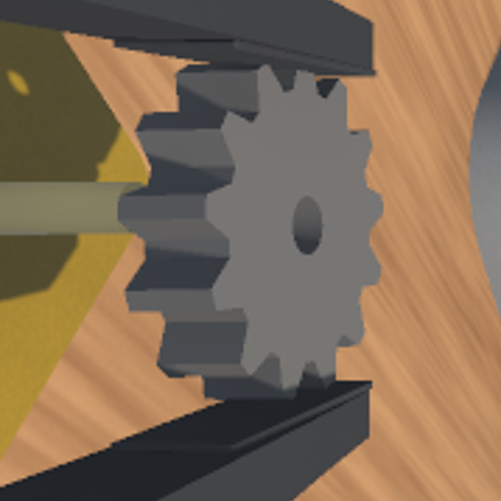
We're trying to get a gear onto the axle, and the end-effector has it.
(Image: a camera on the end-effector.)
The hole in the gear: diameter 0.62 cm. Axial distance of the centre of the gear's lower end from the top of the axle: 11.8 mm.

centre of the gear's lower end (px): (232, 227)
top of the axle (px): (136, 207)
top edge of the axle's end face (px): (136, 181)
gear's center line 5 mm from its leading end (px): (277, 226)
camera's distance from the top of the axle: 14.4 cm
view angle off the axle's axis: 57 degrees
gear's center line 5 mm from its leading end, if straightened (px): (278, 227)
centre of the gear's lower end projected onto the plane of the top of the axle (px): (123, 227)
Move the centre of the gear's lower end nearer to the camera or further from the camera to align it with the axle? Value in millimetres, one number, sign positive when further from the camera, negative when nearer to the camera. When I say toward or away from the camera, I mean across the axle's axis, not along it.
2.0
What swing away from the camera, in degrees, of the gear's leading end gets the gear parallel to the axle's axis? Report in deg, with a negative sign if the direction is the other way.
-1
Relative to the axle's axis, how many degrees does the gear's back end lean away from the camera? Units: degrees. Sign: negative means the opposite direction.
-1
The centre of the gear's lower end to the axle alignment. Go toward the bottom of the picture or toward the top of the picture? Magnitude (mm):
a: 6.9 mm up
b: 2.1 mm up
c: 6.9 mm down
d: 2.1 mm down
b
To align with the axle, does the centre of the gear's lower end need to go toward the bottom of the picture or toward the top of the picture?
up
